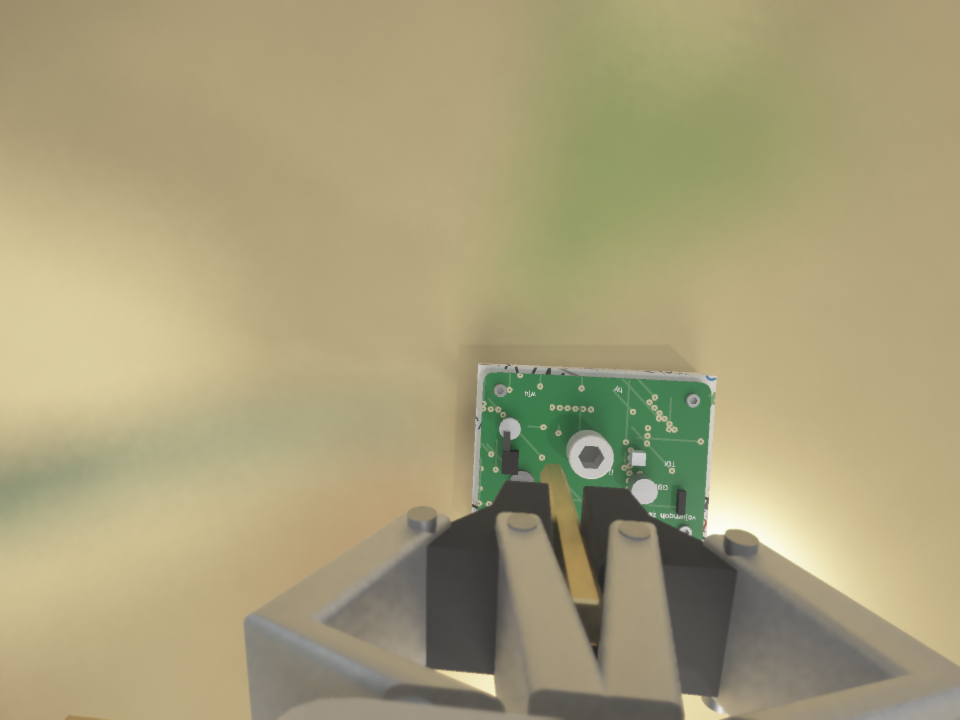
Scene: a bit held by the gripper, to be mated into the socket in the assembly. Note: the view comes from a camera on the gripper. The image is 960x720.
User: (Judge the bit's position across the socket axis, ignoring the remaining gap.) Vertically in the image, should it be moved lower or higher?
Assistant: Higher

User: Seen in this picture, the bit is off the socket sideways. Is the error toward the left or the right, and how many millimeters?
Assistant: Toward the left, 11.8 mm
